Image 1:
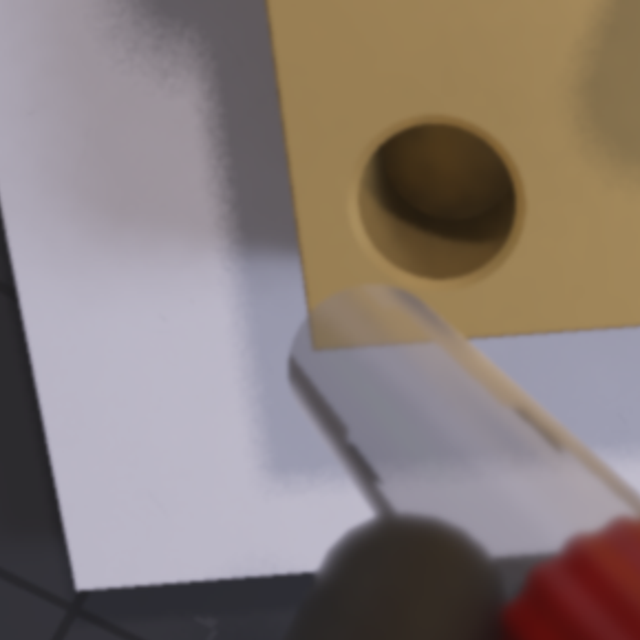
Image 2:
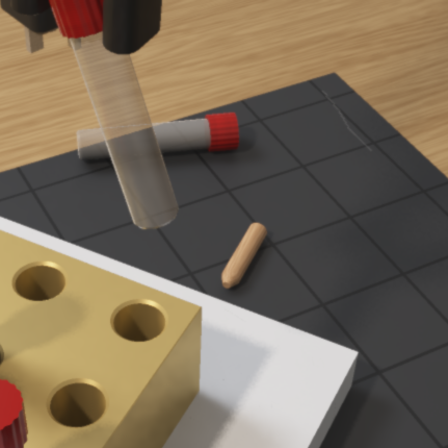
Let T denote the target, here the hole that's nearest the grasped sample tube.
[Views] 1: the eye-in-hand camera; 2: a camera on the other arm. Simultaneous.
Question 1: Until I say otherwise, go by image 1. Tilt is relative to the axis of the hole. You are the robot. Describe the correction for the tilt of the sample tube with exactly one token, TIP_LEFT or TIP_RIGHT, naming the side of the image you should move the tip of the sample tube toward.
TIP_RIGHT
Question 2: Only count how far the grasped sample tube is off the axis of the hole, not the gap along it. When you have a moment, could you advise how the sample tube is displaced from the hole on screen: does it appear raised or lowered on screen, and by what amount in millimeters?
Lowered, 4.9 mm
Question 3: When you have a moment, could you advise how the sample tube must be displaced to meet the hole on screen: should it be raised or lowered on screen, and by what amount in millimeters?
Raised, 4.9 mm
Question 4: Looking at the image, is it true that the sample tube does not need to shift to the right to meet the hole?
No
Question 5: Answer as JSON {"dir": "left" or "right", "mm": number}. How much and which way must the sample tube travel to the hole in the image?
{"dir": "right", "mm": 3.6}
